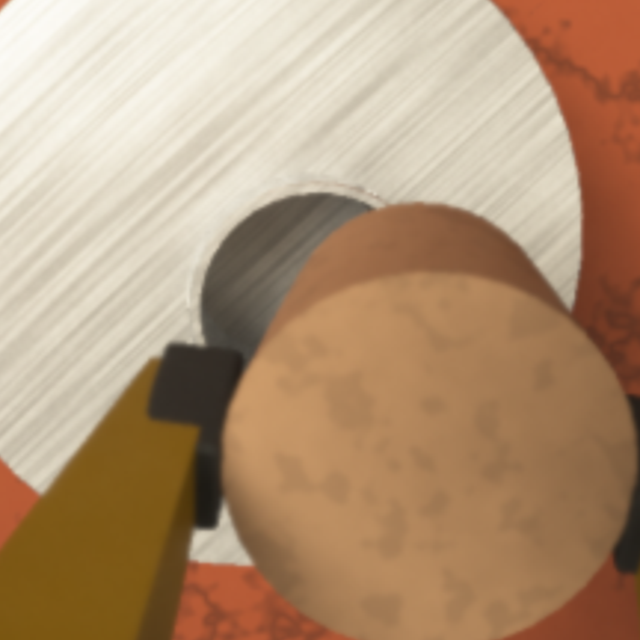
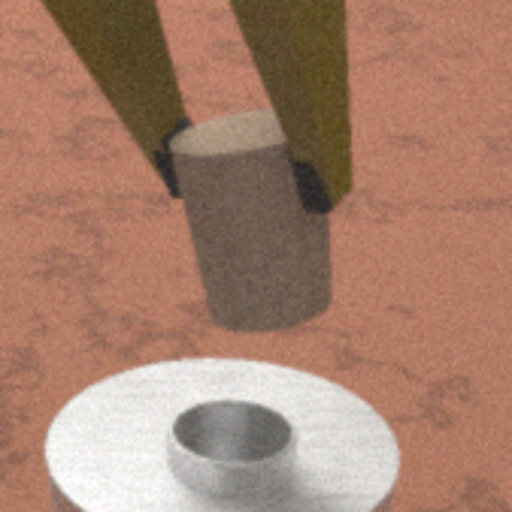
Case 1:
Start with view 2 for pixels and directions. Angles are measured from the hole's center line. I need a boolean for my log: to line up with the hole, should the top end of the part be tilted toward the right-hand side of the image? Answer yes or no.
yes
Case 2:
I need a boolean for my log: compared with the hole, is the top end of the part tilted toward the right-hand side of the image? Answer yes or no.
no
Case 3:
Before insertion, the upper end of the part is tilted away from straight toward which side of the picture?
Left
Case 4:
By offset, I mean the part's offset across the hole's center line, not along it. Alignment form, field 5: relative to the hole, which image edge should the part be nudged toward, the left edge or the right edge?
Left edge
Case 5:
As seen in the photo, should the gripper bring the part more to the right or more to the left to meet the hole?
It should bring it more to the left.
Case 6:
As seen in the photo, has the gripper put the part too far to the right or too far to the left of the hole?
It has put it too far to the right.
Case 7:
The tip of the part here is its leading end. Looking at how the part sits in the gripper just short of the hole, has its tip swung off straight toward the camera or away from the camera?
Its tip has swung 2.7° toward the camera.
